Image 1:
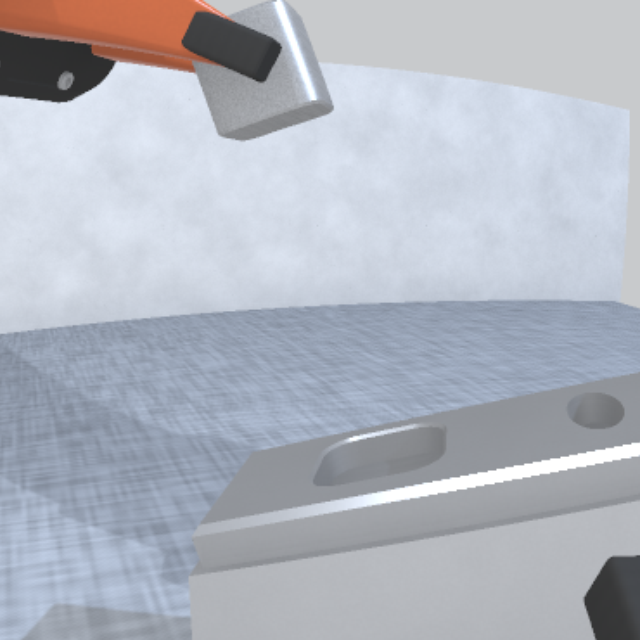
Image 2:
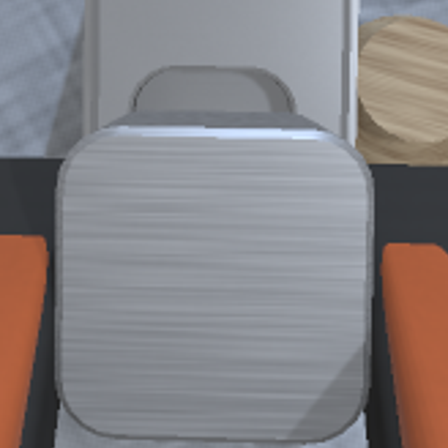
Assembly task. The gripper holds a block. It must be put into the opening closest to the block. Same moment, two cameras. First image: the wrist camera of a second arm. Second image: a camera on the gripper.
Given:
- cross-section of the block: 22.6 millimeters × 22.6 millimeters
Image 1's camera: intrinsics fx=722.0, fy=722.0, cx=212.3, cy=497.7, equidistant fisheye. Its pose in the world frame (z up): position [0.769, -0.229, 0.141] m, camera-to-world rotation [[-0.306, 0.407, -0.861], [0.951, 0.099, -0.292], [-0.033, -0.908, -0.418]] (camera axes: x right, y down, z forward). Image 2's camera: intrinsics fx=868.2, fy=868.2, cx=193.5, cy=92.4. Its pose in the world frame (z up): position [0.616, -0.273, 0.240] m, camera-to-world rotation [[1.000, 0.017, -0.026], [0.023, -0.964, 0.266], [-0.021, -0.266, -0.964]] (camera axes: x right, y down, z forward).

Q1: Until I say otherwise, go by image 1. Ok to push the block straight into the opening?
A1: Yes. It's lined up and straight, so guide it straight in.
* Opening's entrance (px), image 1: [379, 452]
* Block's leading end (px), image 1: [279, 122]
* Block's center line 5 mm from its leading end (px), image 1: [271, 101]
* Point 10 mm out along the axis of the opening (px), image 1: [368, 410]
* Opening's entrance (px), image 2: [211, 151]
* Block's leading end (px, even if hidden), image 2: [214, 226]
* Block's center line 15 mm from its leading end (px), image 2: [213, 262]
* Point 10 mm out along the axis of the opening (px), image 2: [211, 156]
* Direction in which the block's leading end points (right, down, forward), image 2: [0.03, -0.03, 1.00]
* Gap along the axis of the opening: 75.5 mm
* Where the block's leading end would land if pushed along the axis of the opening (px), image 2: [215, 150]
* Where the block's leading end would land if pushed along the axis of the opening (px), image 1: [379, 453]
